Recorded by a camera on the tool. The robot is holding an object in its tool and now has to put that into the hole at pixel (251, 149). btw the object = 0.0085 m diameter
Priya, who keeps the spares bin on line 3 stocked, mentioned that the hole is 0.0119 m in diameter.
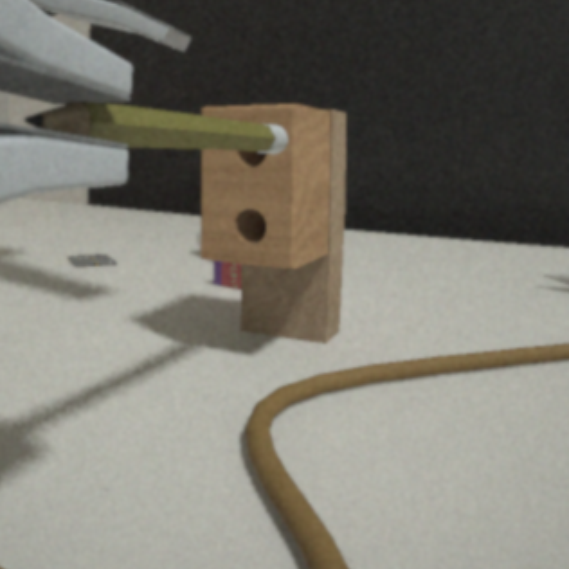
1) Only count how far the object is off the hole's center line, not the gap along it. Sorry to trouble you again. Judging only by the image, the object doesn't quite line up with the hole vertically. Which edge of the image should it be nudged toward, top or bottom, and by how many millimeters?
Bottom, 3.4 mm
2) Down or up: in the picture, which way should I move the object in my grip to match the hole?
down
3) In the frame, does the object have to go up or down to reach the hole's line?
It has to go down in the frame.
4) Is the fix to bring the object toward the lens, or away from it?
Away from the lens, 13.5 mm.
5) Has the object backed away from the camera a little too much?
No
